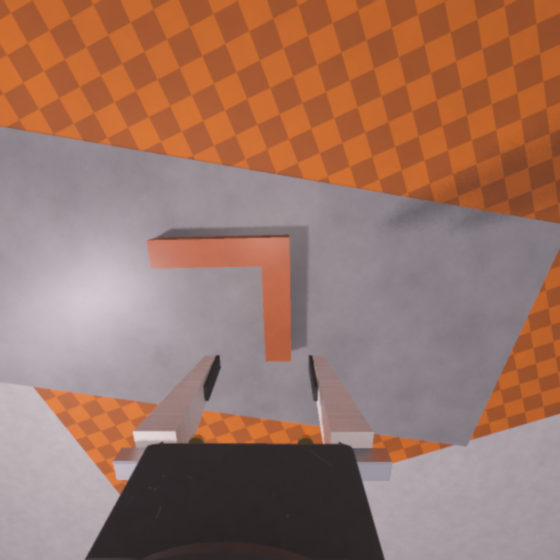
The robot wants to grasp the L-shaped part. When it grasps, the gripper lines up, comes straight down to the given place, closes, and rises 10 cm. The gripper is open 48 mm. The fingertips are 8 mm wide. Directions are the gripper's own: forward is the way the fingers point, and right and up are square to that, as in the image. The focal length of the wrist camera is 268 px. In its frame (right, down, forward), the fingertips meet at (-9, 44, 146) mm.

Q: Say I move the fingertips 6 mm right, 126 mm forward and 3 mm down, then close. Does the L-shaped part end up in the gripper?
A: Yes

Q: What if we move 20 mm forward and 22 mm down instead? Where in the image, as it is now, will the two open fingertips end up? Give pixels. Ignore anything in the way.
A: (229, 373) and (304, 373)

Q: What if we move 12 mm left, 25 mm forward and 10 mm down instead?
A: (210, 353) and (285, 353)
